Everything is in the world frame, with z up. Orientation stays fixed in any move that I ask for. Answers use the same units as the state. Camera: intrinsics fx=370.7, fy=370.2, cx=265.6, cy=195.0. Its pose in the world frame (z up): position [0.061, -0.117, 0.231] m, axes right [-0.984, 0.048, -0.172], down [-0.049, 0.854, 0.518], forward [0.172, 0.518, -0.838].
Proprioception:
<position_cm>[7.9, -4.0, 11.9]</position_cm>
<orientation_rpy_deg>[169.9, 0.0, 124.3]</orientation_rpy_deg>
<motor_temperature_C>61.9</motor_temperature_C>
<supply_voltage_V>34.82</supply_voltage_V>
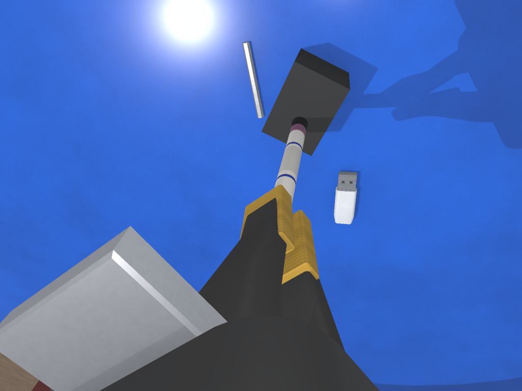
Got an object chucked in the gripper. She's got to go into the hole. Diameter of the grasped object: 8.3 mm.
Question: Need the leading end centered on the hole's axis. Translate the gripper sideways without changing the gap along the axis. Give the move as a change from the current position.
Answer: [0.0, -0.1, 0.0]
